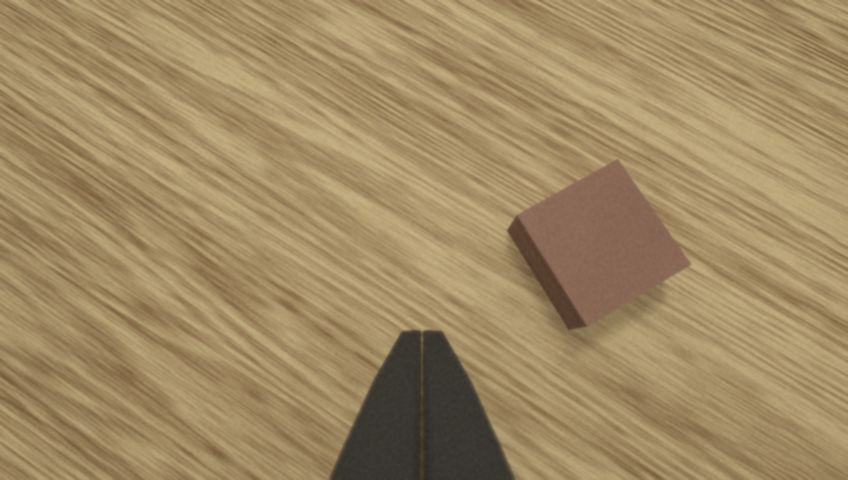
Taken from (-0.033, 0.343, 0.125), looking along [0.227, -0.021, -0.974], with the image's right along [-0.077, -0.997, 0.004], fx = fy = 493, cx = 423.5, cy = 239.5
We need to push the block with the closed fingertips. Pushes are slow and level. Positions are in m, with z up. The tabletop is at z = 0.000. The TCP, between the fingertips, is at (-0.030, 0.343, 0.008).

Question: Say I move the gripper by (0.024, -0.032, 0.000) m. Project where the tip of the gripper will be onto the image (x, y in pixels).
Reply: (544, 233)

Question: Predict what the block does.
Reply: It slides, and turns clockwise by about 20° (seen from above).

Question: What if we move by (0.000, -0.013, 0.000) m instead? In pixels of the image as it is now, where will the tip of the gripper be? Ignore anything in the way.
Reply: (475, 340)

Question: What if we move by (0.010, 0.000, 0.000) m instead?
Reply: (418, 300)
